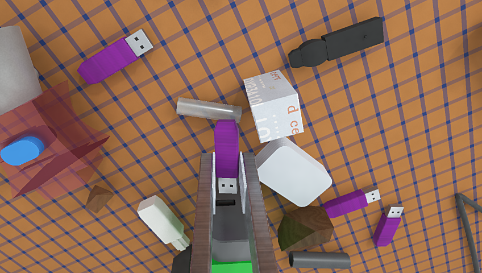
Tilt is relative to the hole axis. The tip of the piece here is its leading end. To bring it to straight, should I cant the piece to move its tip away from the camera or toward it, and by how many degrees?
Tip away from the camera, 11°
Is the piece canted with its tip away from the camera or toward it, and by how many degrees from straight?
Tip toward the camera, 11°
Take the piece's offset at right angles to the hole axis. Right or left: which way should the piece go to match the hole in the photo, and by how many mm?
Left, 2.0 mm
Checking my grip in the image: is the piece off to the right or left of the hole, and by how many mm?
Right, 2.0 mm
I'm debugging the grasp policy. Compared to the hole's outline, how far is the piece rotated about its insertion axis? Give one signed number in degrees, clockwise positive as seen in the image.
10°
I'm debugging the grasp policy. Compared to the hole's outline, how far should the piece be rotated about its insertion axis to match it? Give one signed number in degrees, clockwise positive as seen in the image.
-10°
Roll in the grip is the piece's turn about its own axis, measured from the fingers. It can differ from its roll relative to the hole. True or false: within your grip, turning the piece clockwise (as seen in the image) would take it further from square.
True
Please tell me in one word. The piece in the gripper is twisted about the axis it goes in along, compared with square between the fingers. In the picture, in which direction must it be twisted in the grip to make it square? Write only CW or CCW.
CCW
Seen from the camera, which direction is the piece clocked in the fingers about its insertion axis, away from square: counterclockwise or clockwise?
clockwise
